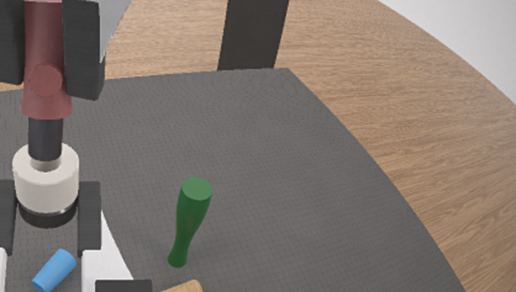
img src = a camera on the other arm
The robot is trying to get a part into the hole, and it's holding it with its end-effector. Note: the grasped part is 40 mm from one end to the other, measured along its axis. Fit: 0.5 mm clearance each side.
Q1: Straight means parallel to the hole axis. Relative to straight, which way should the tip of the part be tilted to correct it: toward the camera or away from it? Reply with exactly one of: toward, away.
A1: away
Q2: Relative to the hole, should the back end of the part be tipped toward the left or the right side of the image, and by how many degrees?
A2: Toward the left side, 4 degrees
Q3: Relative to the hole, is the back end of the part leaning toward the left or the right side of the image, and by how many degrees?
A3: Toward the right side, 4 degrees
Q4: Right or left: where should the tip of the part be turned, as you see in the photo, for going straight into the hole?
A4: right
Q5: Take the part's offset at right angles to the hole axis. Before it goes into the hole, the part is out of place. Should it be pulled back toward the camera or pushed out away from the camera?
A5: Pushed out
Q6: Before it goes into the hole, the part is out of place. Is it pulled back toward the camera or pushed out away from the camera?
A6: Pulled back
